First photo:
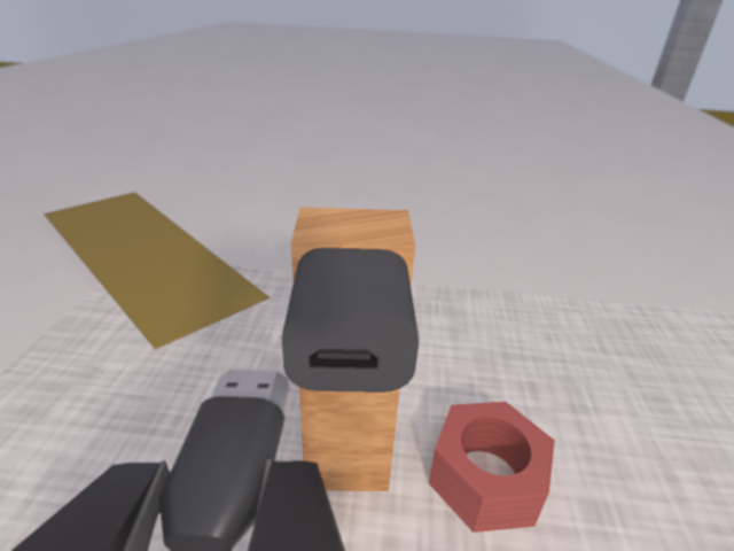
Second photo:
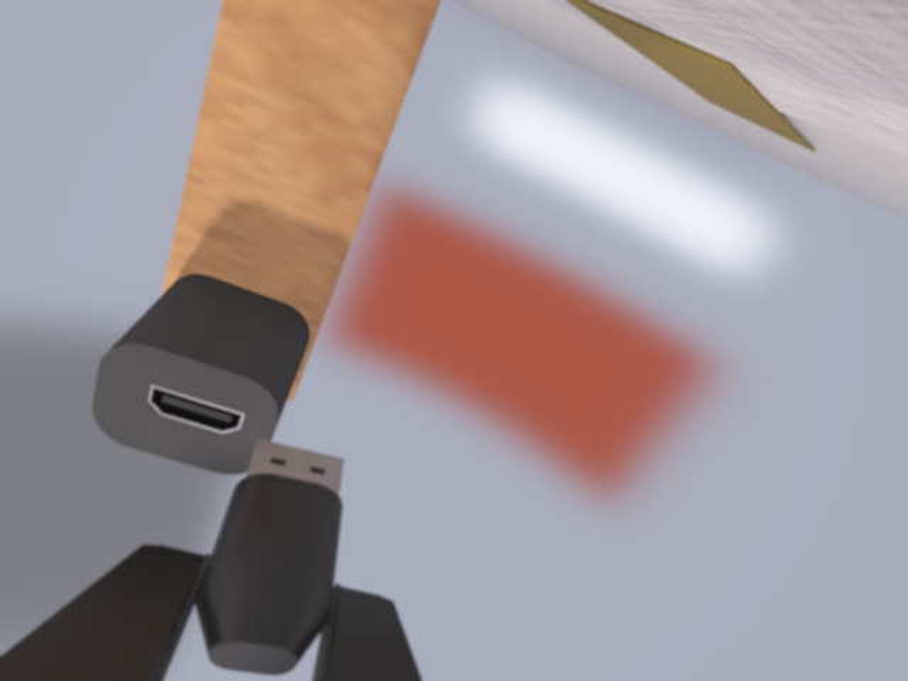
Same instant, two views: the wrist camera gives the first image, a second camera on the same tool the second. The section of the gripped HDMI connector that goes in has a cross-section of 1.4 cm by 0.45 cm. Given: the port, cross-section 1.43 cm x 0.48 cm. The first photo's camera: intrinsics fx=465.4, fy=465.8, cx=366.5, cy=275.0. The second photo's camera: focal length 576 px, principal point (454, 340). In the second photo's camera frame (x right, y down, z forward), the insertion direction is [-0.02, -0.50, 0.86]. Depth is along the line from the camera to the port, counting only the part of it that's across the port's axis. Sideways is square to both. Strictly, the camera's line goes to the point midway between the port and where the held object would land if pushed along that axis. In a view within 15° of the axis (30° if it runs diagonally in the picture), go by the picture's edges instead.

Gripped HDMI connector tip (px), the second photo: (298, 457)

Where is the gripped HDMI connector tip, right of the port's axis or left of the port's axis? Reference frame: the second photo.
Right

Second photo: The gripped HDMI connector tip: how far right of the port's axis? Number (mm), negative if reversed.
+17.9
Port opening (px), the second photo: (195, 411)
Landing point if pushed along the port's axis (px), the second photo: (304, 439)
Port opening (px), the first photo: (343, 358)
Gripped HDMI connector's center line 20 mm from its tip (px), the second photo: (275, 560)
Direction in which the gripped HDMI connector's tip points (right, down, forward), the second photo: [-0.07, -0.52, 0.85]
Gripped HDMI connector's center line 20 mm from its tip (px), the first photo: (225, 464)
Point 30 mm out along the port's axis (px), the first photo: (337, 490)
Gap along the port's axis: 4.7 mm
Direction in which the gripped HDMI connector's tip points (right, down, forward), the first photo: [0.05, -0.54, 0.84]
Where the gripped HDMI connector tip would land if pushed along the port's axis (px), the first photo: (258, 361)
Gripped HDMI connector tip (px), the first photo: (254, 377)
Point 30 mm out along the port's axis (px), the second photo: (103, 565)

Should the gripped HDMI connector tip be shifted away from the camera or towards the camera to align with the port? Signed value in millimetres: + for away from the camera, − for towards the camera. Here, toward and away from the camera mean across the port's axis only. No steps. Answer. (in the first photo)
-4.1

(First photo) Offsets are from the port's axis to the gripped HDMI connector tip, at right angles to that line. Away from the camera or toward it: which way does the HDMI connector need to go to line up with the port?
toward
